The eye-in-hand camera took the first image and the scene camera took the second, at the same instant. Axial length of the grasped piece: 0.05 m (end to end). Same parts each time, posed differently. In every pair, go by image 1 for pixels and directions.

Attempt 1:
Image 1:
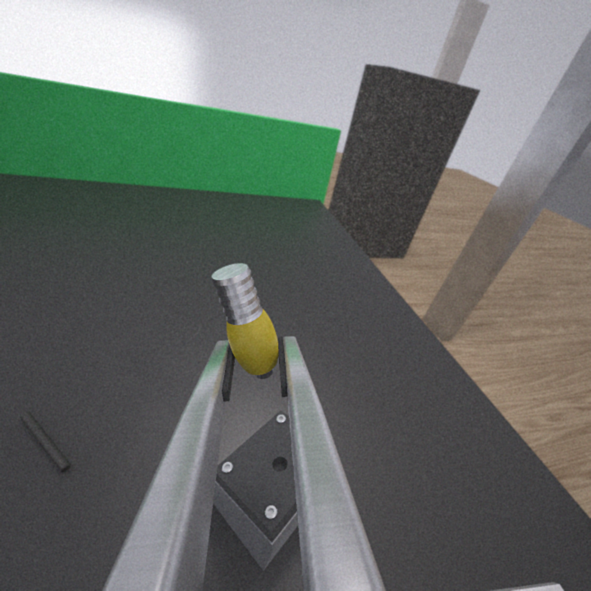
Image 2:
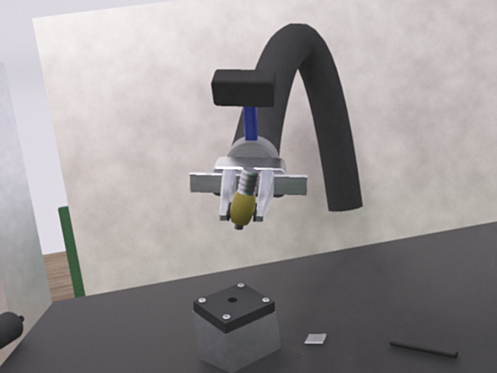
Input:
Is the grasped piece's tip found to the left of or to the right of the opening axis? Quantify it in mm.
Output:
4.7 mm left

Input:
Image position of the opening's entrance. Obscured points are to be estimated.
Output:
(279, 463)

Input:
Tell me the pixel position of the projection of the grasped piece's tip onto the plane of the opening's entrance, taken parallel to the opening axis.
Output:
(271, 465)

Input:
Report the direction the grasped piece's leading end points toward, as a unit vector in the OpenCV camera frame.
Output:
[0.21, 0.86, 0.46]

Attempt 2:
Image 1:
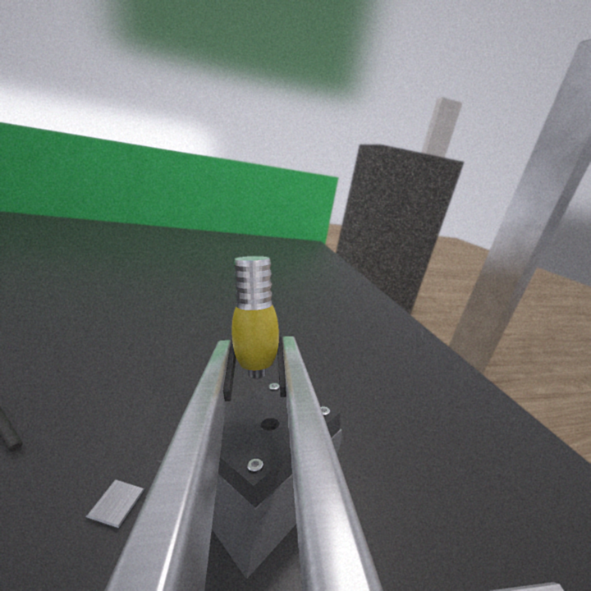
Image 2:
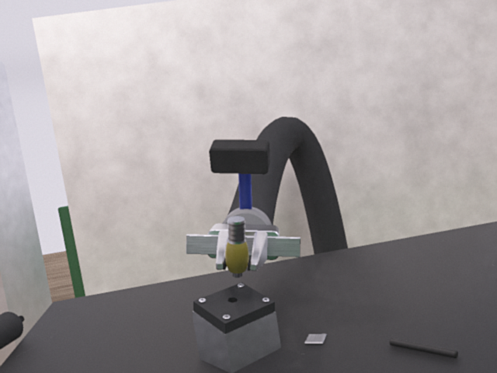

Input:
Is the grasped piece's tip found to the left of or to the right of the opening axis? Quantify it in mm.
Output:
4.2 mm left

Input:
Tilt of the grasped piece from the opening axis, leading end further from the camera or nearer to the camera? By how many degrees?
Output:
0°

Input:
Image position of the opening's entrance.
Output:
(270, 423)

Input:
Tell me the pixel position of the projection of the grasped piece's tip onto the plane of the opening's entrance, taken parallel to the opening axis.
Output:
(260, 421)

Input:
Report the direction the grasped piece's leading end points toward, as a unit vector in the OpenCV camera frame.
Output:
[0.01, 0.97, 0.24]

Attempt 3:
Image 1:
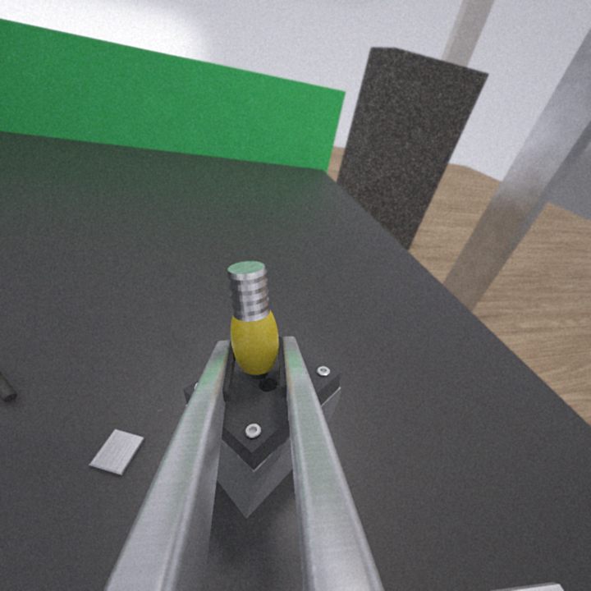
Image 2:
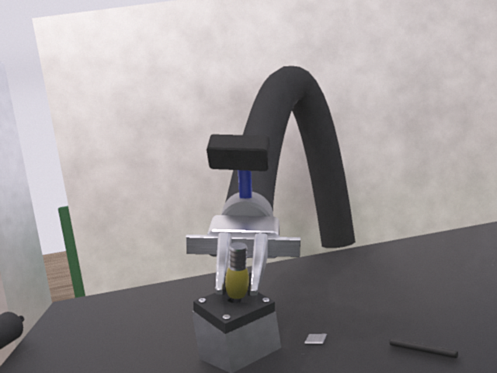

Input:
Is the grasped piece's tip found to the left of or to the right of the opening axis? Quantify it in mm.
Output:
3.4 mm left

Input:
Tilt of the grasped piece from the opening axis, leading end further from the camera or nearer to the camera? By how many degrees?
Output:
2° nearer

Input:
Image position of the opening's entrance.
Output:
(267, 384)

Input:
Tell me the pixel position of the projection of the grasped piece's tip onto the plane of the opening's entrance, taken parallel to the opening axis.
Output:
(259, 377)

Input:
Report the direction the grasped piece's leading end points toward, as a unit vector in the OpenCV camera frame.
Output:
[0.04, 0.90, 0.44]

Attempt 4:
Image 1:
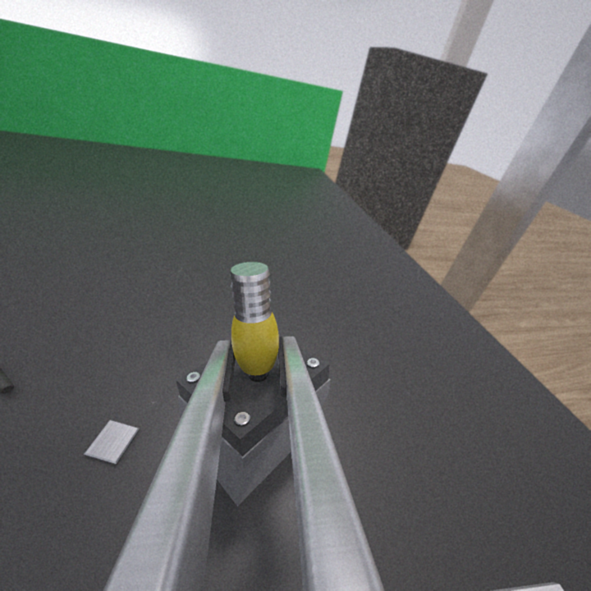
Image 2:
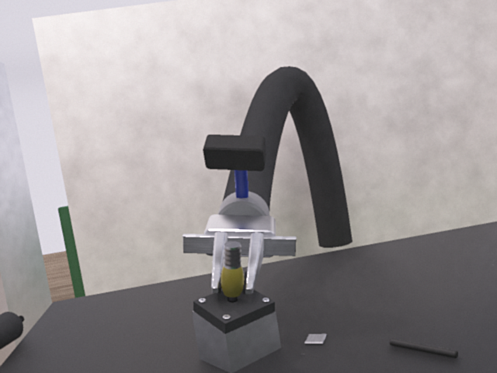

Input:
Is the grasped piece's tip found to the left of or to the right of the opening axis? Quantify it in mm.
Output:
0.0 mm

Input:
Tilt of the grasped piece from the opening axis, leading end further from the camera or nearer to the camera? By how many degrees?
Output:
0°

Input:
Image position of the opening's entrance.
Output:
(258, 375)

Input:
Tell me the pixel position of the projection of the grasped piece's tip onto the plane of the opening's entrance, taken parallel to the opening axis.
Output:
(258, 375)

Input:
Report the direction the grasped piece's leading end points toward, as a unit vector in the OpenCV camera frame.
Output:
[0.01, 0.89, 0.46]

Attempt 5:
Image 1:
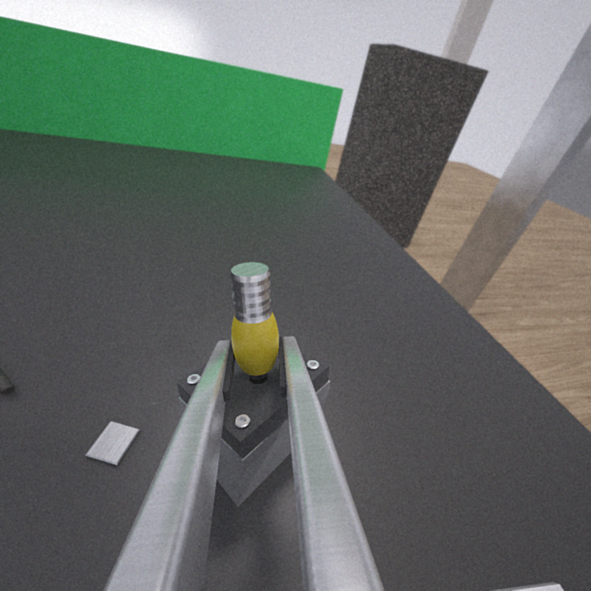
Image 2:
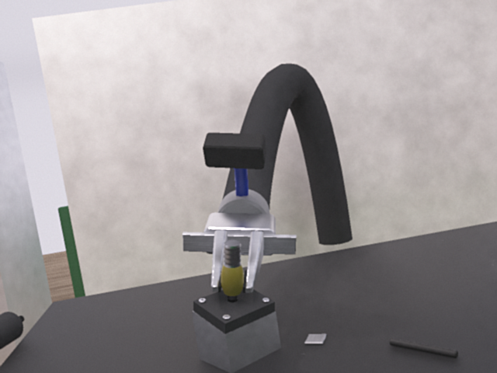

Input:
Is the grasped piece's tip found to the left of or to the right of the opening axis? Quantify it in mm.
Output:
0.0 mm

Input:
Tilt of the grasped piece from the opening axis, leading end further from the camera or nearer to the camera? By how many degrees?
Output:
0°

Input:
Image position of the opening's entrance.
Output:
(258, 377)

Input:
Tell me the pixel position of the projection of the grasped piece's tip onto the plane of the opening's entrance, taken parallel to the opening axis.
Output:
(258, 377)

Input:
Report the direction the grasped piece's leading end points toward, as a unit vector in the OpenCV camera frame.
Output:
[0.00, 0.88, 0.47]

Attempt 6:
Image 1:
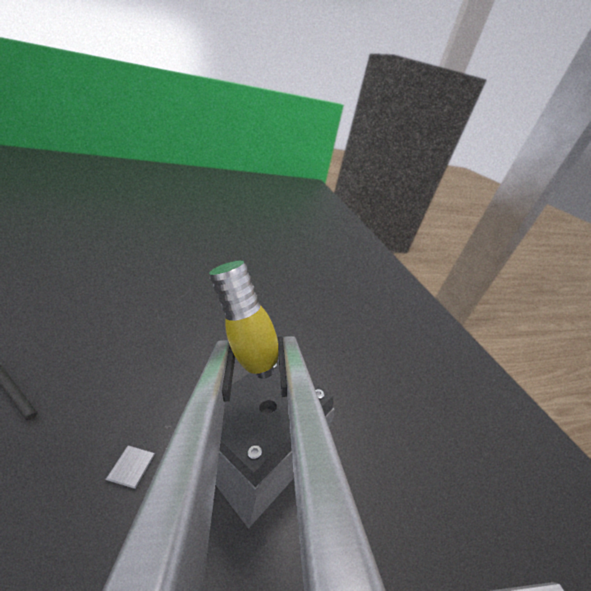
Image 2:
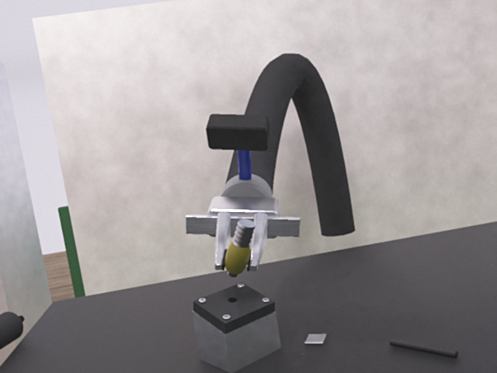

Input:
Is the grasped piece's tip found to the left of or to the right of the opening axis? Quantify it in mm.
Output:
0.1 mm right

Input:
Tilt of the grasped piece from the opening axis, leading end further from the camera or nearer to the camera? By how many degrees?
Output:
6° nearer

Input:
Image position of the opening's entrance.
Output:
(267, 406)

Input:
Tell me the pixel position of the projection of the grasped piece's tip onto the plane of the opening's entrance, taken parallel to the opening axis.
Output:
(268, 409)

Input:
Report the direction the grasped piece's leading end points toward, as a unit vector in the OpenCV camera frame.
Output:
[0.26, 0.89, 0.38]
